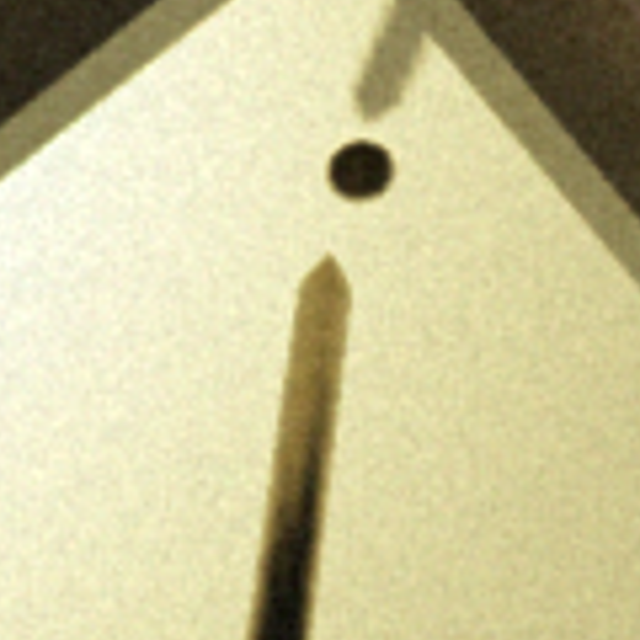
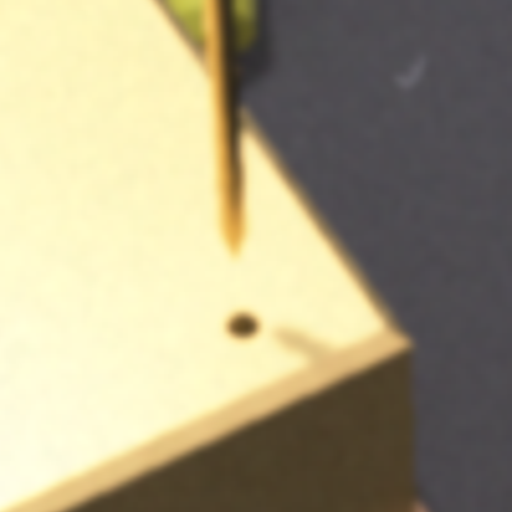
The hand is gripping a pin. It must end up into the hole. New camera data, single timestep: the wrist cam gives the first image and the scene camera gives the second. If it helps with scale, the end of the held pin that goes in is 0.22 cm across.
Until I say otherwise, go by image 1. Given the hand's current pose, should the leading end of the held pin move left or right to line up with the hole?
Right

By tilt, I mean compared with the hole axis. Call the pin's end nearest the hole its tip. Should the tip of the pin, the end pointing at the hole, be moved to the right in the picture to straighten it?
No

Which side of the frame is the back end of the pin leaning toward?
Left
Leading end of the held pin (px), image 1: (329, 255)
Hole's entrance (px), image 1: (360, 171)
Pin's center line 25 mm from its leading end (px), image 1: (283, 600)
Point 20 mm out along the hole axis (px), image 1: (379, 415)
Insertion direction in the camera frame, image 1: [0.08, -0.60, 0.80]
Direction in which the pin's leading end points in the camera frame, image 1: [0.17, -0.60, 0.78]
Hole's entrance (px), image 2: (242, 324)
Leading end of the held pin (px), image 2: (235, 259)
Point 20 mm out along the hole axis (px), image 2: (228, 164)
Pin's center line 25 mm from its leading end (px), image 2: (221, 24)
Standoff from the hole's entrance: 6 mm
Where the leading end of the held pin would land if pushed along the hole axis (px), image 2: (239, 309)
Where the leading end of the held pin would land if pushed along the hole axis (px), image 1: (325, 183)
